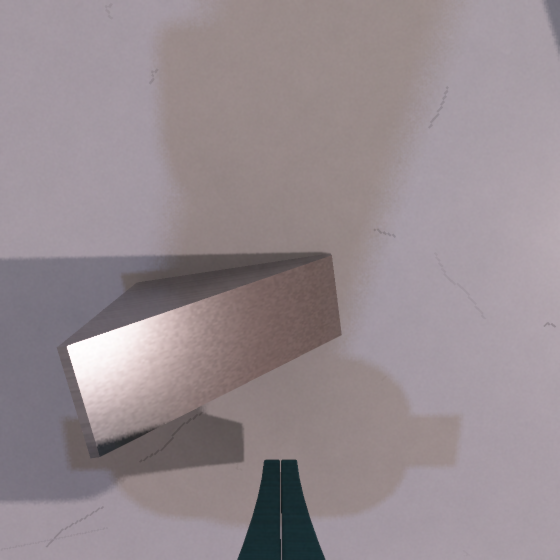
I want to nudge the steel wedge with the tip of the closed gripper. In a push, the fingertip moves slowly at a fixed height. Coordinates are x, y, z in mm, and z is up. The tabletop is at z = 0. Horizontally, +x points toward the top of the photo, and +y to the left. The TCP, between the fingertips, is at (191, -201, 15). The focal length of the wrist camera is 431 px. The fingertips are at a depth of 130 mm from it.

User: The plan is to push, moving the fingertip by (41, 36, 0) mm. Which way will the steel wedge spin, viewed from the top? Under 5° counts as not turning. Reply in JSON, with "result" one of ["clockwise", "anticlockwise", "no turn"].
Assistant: {"result": "clockwise"}
